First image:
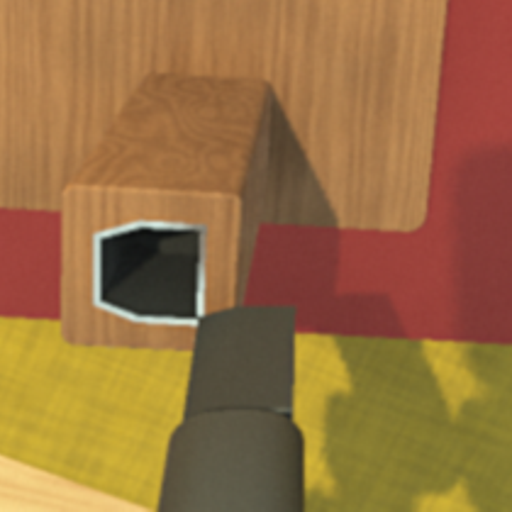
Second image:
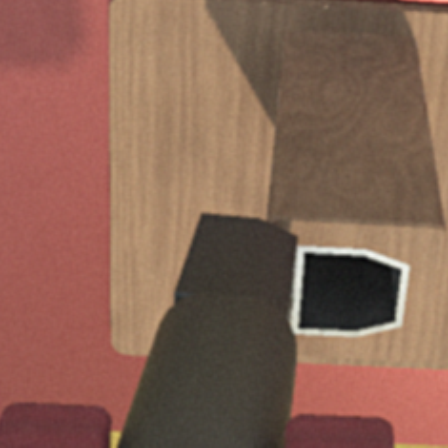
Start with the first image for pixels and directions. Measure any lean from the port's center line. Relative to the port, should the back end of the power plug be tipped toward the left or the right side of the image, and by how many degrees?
Toward the left side, 6 degrees
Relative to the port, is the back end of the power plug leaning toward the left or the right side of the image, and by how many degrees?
Toward the right side, 6 degrees
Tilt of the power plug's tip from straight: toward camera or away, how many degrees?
Toward, 11°
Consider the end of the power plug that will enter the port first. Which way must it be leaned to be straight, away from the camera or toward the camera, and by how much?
Away from the camera, 11°
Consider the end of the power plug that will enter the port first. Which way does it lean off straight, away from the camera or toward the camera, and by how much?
Toward the camera, 11°
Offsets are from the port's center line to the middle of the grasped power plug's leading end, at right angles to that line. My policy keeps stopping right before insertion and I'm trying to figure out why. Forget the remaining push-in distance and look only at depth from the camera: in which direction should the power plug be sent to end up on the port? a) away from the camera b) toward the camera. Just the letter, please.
b
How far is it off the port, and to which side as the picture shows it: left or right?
15 mm to the right
